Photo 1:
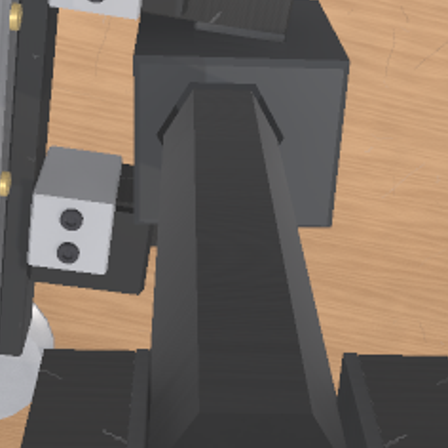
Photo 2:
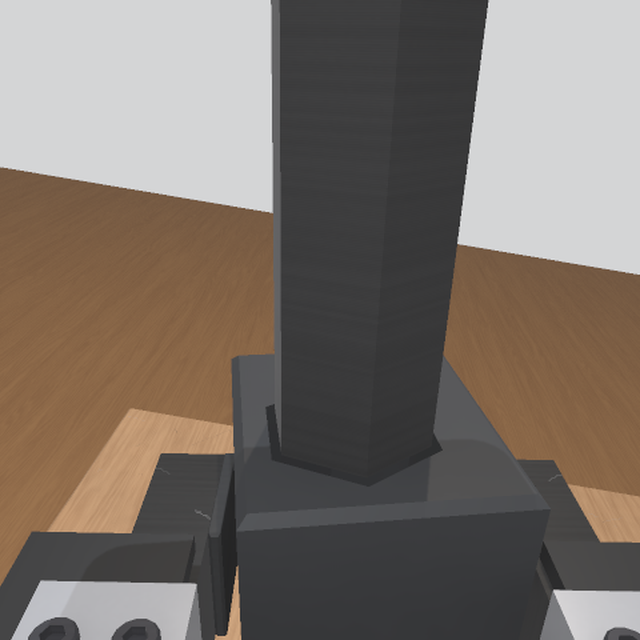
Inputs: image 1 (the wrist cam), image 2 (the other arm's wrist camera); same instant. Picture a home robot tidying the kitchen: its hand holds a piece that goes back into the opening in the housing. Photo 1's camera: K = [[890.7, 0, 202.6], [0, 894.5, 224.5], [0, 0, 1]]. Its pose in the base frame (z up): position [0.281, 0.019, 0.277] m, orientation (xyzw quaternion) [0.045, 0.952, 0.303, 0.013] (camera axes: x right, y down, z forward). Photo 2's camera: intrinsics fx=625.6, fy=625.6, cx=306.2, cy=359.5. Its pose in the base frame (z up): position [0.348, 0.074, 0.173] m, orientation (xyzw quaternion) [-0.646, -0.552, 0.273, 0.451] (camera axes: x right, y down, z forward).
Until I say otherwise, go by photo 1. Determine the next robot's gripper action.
It's lined up and straight, so push it straight in.
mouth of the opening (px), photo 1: x=220, y=136
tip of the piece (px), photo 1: x=220, y=136
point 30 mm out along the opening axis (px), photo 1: x=226, y=208
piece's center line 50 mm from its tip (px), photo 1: x=232, y=274
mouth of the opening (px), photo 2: x=349, y=427
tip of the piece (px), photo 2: x=349, y=426
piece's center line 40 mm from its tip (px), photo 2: x=368, y=88
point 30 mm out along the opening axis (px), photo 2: x=362, y=191
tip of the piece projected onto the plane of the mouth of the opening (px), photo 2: x=349, y=427
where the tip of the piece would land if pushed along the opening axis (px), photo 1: x=220, y=136
